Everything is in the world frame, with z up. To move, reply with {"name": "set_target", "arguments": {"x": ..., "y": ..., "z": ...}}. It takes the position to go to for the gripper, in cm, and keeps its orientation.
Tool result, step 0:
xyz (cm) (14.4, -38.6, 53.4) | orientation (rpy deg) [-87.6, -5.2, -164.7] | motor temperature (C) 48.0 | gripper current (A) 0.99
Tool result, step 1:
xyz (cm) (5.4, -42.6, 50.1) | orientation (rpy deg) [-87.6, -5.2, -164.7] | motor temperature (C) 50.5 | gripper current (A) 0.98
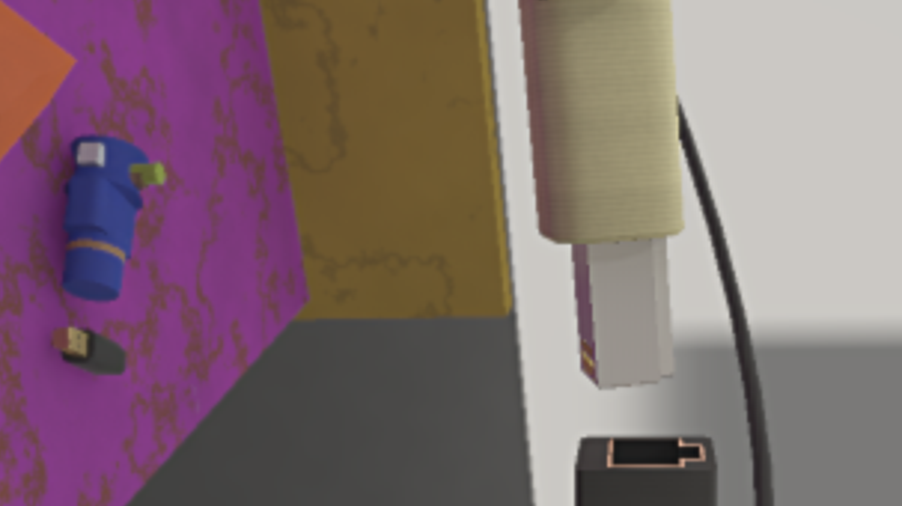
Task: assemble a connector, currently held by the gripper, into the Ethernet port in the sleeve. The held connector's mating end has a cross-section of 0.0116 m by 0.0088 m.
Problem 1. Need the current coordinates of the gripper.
(5.4, -42.6, 50.1)
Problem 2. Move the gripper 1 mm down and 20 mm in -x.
{"name": "set_target", "arguments": {"x": 3.4, "y": -42.6, "z": 50.0}}
